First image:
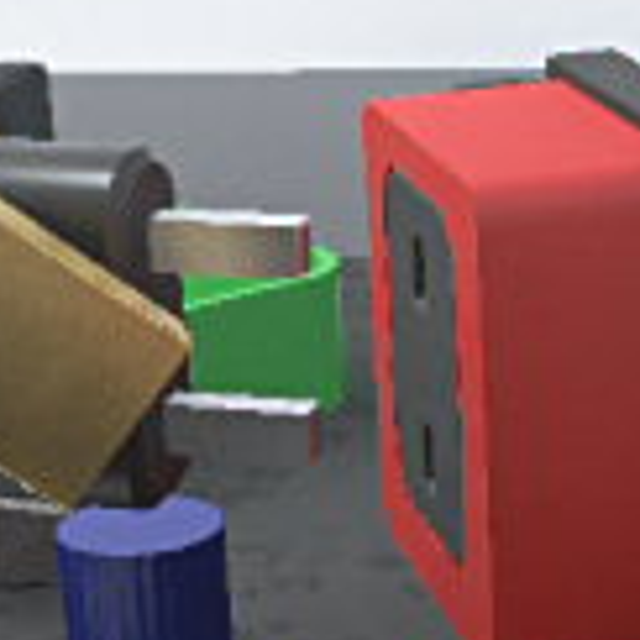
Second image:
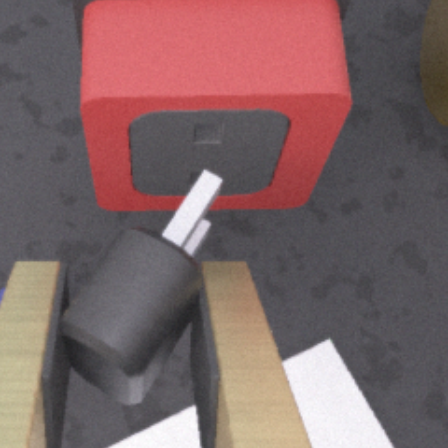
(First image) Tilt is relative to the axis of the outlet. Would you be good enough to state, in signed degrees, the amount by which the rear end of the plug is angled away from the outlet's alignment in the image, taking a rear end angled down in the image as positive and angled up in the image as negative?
-10°
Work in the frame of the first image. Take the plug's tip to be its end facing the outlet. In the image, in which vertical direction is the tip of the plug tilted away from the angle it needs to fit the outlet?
Down
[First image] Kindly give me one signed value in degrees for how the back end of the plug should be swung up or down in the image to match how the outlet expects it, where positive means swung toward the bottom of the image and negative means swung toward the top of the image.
+10°
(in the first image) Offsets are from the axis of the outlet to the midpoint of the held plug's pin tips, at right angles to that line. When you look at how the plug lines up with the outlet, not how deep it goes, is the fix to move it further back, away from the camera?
Yes
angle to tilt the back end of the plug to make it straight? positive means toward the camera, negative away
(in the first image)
+31°
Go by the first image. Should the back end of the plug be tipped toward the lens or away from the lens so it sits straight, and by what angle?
Toward the lens, 31°
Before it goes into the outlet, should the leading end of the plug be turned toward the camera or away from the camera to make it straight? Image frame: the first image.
away
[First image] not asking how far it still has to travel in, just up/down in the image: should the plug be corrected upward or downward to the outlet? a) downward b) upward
a
